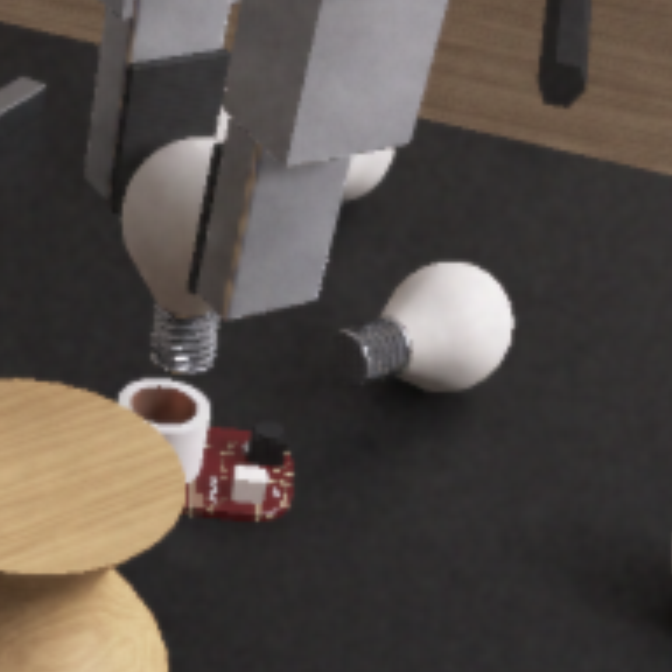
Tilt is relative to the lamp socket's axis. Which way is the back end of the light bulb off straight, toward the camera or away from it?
Away from the camera, by 4°.
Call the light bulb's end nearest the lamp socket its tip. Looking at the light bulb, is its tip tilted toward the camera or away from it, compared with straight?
toward
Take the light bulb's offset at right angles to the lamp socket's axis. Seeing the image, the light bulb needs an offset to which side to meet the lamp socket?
The left
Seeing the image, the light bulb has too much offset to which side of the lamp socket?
The right
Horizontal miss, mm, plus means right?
2 mm
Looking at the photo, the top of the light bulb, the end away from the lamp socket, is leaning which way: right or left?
left
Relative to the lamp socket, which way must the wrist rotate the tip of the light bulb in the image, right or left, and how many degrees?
Left, 3 degrees
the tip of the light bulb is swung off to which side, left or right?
right
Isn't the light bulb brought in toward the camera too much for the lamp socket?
Yes
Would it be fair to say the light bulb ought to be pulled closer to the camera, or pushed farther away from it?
pushed
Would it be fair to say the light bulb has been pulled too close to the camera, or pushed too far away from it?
pulled
